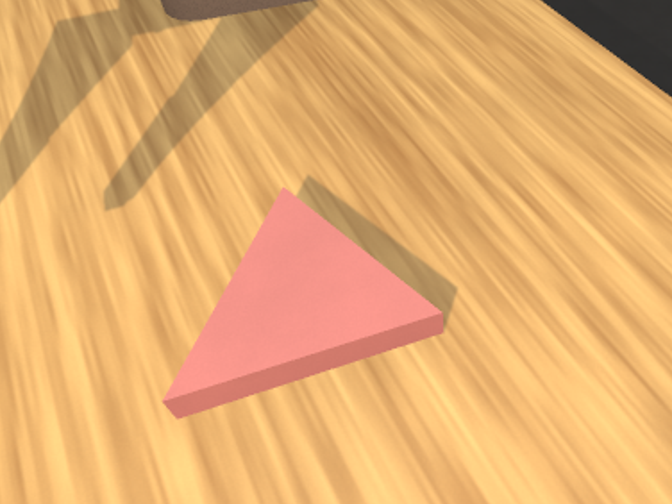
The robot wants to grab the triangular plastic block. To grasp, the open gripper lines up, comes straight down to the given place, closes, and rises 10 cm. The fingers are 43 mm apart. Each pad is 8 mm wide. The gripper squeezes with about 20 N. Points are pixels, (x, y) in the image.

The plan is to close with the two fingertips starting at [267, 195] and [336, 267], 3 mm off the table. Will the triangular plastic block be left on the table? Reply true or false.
true
